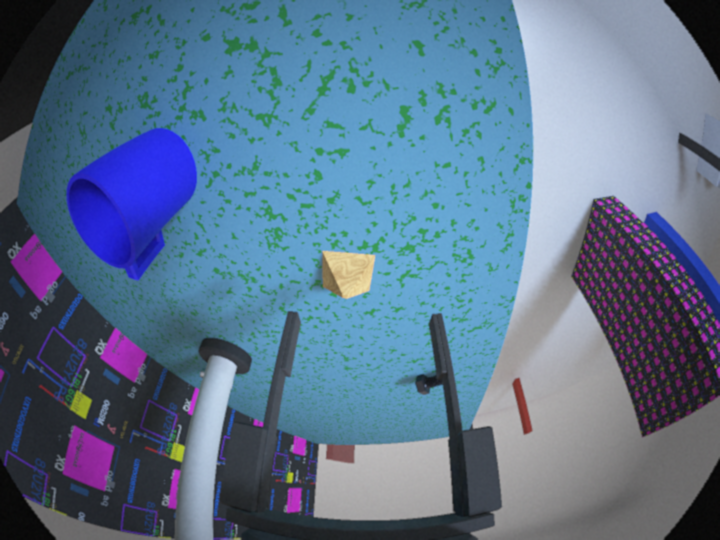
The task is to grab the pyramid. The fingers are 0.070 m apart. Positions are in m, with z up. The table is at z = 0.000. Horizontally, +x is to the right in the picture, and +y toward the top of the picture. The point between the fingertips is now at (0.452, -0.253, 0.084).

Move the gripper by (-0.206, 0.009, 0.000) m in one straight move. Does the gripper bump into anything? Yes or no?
No

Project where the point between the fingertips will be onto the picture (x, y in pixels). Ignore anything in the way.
(106, 289)

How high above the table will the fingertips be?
0.084 m

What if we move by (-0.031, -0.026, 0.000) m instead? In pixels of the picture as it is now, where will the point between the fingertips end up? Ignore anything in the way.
(314, 341)

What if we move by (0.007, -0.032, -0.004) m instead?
(375, 343)

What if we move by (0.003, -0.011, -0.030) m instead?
(369, 291)

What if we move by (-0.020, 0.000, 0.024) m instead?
(321, 357)
